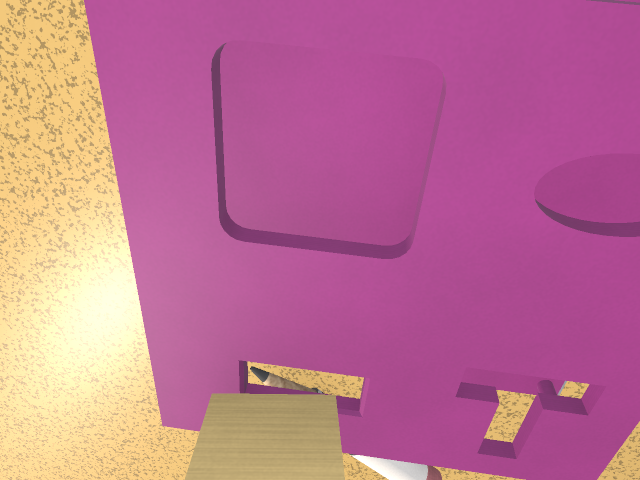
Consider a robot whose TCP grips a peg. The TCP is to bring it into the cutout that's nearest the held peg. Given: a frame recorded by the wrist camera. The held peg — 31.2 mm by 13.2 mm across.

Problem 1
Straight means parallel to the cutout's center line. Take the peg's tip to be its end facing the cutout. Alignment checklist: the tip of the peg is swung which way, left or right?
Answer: left
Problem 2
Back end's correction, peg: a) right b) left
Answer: b
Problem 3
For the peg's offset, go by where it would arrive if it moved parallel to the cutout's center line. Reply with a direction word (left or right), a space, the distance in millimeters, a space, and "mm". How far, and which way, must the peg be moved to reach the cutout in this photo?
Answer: right 6 mm
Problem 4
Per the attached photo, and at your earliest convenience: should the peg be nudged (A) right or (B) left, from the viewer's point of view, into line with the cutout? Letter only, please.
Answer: A
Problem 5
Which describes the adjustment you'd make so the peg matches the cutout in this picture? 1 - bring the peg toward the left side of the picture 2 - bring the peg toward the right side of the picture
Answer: 2
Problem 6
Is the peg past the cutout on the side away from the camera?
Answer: Yes
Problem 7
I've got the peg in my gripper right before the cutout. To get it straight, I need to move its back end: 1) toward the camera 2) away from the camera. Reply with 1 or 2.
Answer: 2
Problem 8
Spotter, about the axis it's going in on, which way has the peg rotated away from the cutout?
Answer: Counterclockwise
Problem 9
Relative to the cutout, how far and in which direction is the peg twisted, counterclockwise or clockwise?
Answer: It's twisted 3° counterclockwise.
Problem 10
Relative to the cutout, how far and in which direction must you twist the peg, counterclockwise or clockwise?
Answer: Twist it 3° clockwise.
